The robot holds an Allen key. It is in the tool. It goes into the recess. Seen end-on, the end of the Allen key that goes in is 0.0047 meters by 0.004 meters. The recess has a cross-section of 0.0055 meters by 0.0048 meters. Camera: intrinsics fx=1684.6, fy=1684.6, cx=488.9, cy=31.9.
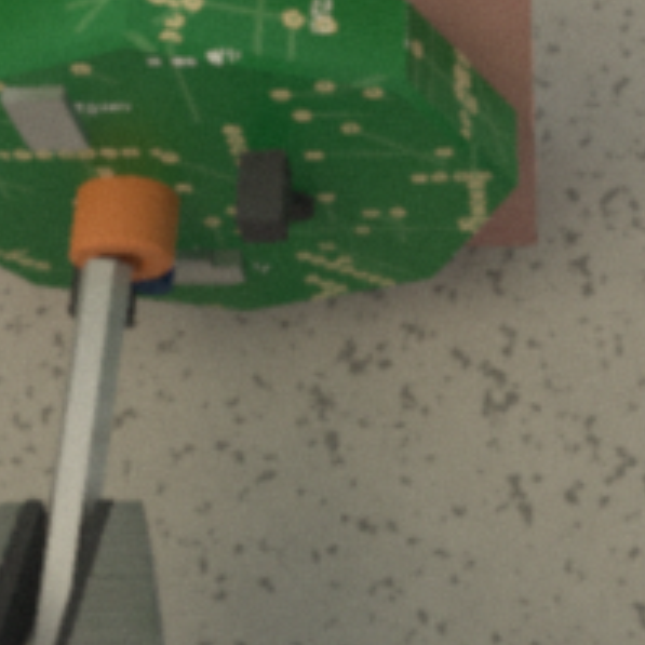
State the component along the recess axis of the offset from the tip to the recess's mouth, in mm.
0.2 mm

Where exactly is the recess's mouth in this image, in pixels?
[121, 262]

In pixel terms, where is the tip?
[107, 265]

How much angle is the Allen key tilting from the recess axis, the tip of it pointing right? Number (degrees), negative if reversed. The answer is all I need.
1

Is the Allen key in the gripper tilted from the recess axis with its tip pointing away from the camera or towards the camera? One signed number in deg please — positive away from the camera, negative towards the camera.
-2

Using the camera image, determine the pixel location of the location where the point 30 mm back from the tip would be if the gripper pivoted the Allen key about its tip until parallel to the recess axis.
[68, 601]

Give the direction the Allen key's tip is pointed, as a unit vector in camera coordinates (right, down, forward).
[0.02, -0.88, 0.48]

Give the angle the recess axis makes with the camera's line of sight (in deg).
68 degrees

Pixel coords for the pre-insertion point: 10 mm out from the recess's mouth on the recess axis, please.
[110, 367]

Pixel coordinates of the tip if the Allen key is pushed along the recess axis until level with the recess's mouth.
[107, 262]

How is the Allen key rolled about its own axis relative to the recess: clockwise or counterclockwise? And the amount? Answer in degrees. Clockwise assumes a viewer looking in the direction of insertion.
Unclear from this view: somewhere between 11 degrees clockwise and 19 degrees counterclockwise. A closer look or another angle would help.

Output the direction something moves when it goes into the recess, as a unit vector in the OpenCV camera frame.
[-0.01, -0.87, 0.50]
